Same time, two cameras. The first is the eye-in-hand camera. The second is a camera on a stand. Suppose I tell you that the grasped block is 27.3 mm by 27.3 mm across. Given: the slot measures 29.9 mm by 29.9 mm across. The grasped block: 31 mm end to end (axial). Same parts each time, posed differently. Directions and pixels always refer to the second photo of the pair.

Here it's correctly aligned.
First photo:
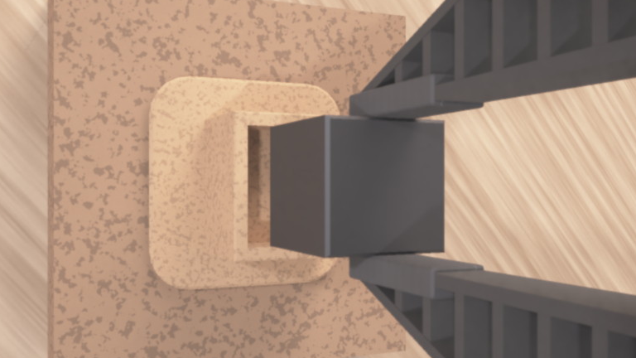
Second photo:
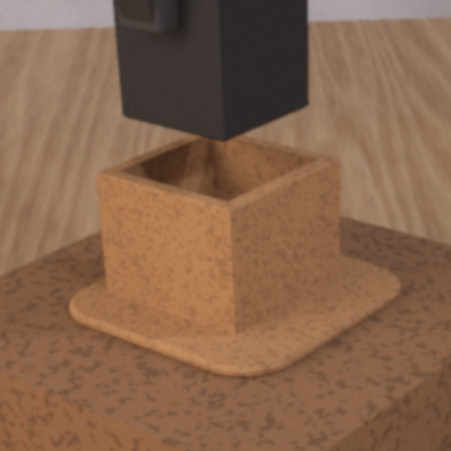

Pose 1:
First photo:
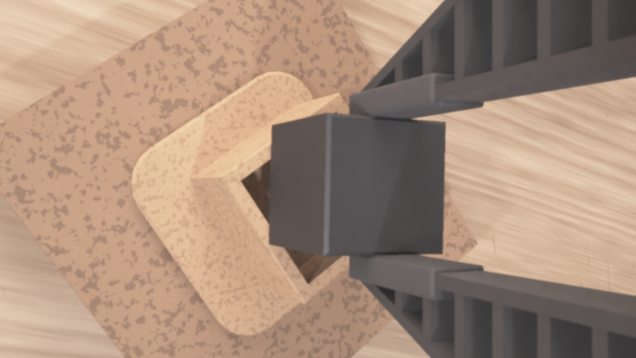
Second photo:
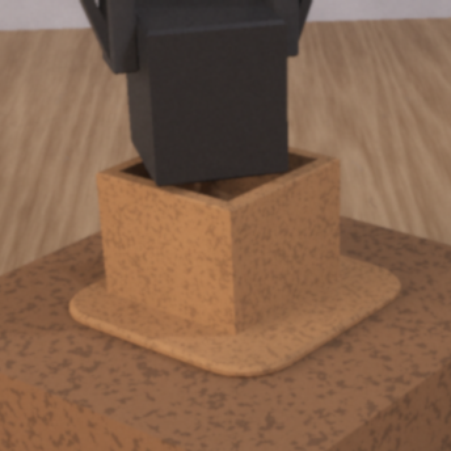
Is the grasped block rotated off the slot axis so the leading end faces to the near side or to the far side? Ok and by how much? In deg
0°

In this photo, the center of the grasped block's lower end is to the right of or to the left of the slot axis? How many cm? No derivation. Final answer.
0.23 cm left

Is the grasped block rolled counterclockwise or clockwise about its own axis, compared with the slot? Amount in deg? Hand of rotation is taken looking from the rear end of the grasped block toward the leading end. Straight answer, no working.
36° clockwise
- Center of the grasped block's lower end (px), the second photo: (207, 158)
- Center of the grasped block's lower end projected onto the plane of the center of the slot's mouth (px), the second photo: (208, 168)

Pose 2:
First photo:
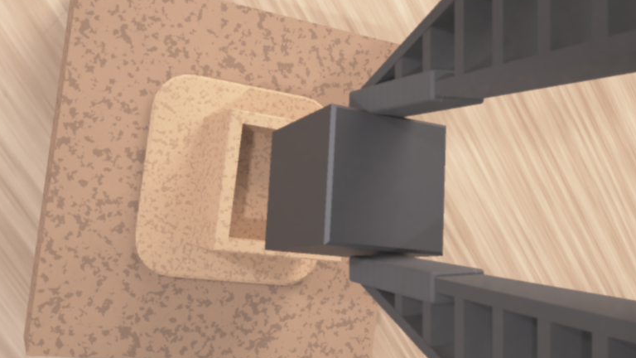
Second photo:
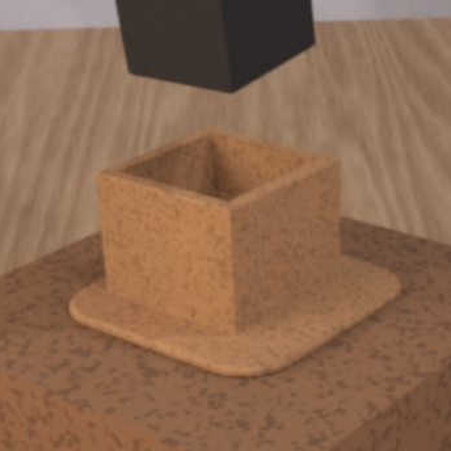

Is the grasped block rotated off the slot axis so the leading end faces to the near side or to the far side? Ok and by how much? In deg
4° to the far side

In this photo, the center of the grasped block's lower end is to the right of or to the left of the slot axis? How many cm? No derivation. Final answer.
0.18 cm right

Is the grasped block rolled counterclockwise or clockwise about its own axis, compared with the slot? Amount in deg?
1° counterclockwise
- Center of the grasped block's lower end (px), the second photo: (222, 61)
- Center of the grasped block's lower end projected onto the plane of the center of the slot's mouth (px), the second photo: (227, 162)

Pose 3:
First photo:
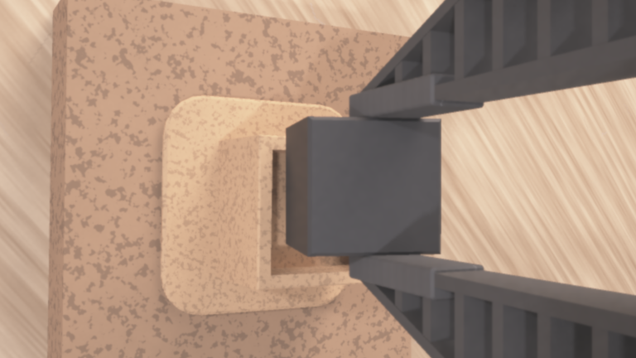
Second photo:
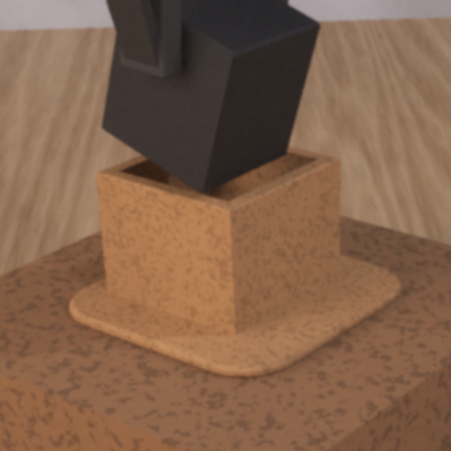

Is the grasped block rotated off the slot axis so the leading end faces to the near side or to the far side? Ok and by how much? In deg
12° to the far side

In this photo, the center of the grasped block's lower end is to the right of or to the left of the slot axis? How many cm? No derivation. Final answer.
0.48 cm left

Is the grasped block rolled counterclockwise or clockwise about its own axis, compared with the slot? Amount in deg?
1° counterclockwise
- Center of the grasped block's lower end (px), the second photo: (194, 144)
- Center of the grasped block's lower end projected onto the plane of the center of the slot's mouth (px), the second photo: (196, 173)

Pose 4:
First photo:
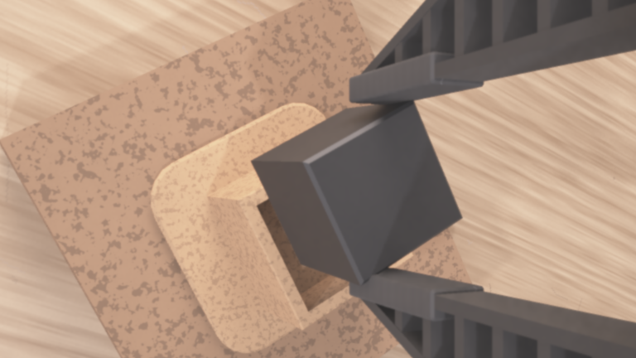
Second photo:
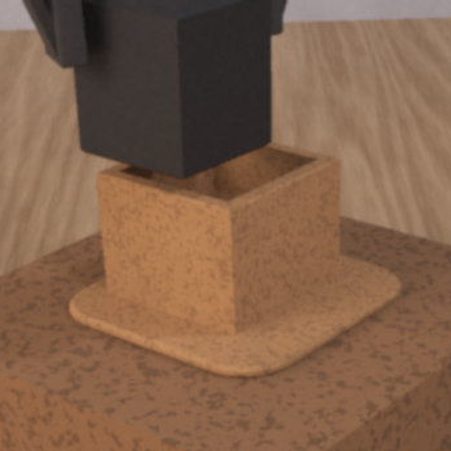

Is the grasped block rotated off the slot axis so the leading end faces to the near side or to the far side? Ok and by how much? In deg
1° to the near side

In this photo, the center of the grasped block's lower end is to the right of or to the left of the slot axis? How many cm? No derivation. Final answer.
0.84 cm left

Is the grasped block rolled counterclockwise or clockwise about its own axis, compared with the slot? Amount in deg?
0°
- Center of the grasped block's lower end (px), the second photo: (177, 149)
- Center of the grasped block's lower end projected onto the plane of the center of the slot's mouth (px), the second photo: (179, 183)

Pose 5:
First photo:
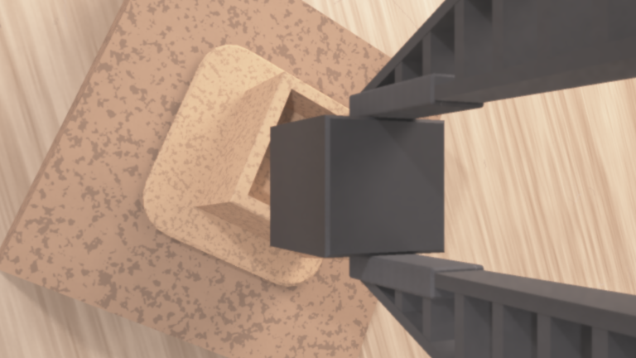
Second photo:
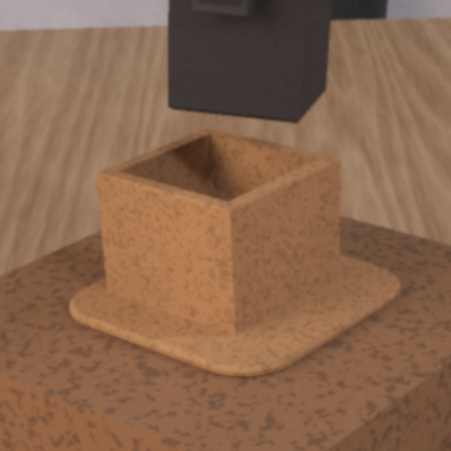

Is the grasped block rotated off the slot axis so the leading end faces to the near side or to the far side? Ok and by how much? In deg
3° to the near side

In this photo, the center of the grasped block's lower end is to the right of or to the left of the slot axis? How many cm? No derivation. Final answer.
0.69 cm right

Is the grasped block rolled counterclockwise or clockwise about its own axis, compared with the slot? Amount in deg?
25° counterclockwise
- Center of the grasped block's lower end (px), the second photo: (249, 101)
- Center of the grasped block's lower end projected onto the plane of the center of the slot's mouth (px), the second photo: (251, 157)
